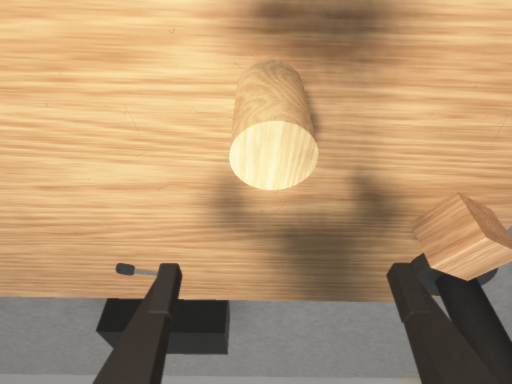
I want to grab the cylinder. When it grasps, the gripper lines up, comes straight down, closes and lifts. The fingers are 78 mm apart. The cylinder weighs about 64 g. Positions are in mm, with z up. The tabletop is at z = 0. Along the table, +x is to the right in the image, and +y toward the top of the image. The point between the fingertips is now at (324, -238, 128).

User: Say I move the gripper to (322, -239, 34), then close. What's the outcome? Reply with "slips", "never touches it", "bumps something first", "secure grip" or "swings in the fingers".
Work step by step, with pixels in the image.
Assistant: Open fingertips: (205, 128) and (336, 128)
Their height above the table: 34 mm
Way in: clear.
The fingers overlap it by 33 mm from their tips.
Width at the pads: 44 mm
Once gripped, the pads press on it head-on.
Weight: about 64 g
Center of mass: (271, 122), 4 mm horizontally from the middle of where it's gripped
The pads can hold that.
Answer: secure grip

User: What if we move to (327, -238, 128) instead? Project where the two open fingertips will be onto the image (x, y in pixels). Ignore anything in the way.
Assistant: (189, 269) and (396, 268)

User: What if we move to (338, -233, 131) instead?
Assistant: (215, 268) and (434, 268)

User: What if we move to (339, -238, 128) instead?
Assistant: (219, 269) and (427, 268)

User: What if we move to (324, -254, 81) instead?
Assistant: (202, 203) and (351, 203)
